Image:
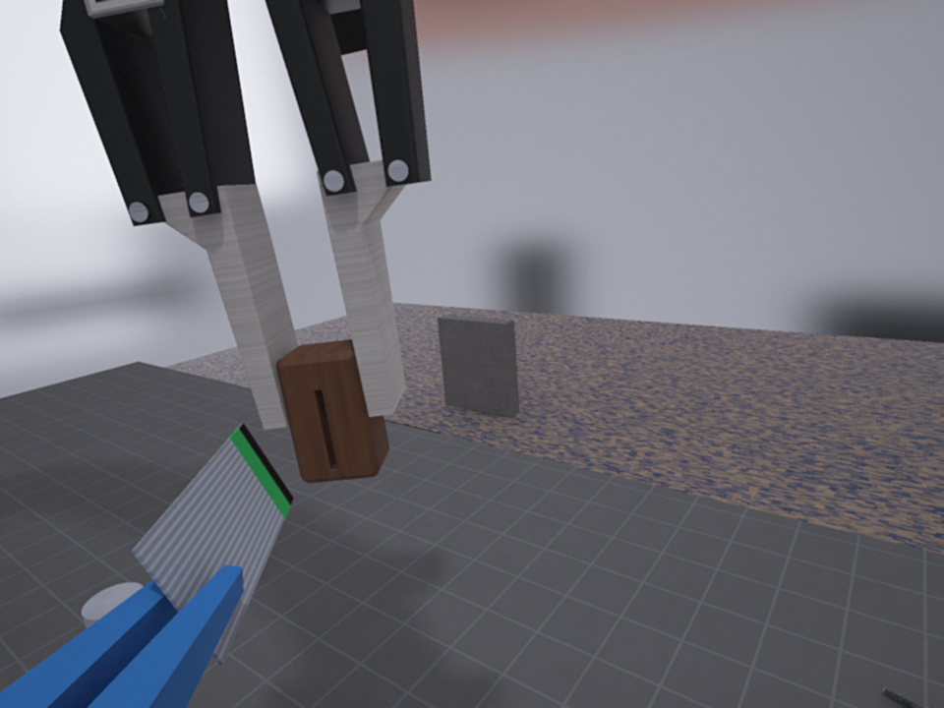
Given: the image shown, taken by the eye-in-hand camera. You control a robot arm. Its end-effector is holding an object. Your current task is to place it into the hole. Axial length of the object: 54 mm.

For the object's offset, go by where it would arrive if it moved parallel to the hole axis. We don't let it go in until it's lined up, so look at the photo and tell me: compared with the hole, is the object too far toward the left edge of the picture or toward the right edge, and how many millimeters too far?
Toward the left edge, 7.5 mm

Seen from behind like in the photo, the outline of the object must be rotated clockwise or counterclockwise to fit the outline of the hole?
clockwise

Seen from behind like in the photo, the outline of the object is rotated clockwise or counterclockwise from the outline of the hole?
counterclockwise

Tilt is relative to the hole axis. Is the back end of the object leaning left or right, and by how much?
Right, 9.9°

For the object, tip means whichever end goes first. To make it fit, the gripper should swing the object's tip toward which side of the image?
Right

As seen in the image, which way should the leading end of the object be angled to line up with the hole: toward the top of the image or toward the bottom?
top

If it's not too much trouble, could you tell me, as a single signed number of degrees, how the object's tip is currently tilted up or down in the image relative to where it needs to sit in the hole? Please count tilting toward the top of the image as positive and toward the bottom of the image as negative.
-2.9°

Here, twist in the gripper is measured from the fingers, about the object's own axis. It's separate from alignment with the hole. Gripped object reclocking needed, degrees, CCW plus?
-31.8°

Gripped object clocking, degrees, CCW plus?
+31.8°
